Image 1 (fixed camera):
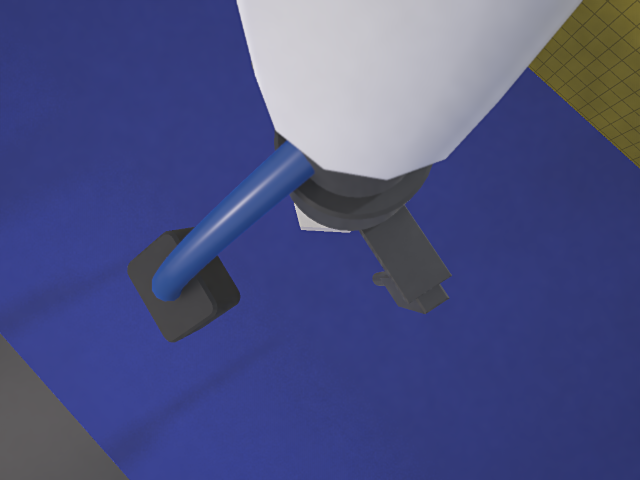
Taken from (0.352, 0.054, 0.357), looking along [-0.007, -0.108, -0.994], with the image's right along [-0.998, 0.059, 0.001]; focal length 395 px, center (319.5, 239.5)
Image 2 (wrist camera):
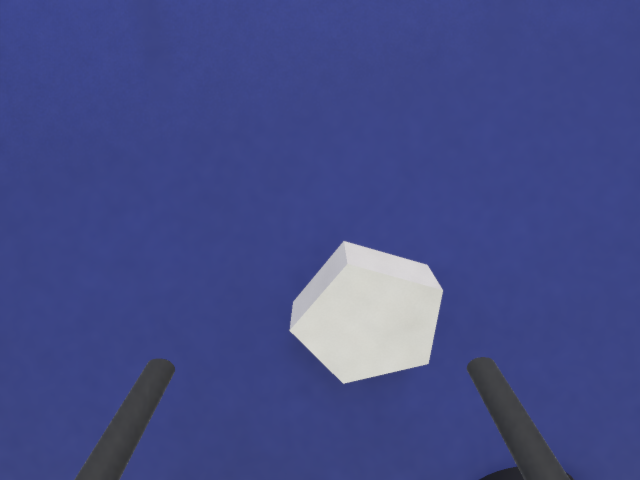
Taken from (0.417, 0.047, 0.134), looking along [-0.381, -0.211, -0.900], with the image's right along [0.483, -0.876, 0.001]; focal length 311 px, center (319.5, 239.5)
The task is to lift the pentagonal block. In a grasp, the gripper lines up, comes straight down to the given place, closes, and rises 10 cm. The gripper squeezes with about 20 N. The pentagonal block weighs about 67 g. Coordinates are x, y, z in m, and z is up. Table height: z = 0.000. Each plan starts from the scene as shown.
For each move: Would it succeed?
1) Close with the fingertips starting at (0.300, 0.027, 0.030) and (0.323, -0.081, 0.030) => No
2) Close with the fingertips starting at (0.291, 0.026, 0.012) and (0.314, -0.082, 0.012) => No
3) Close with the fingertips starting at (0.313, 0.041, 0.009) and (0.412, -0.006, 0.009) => No
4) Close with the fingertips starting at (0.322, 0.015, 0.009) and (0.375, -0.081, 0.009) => Yes
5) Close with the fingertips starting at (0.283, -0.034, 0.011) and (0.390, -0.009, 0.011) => Yes
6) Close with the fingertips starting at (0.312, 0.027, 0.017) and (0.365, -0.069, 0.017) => Yes
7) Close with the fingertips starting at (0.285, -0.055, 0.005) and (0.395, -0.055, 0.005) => No
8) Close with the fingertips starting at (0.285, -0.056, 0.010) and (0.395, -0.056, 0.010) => No
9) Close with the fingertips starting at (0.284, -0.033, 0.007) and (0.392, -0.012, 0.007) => Yes
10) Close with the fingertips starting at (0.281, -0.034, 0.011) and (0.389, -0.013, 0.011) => Yes
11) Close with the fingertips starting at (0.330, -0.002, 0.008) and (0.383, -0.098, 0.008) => No
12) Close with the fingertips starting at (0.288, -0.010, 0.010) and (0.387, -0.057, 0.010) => Yes
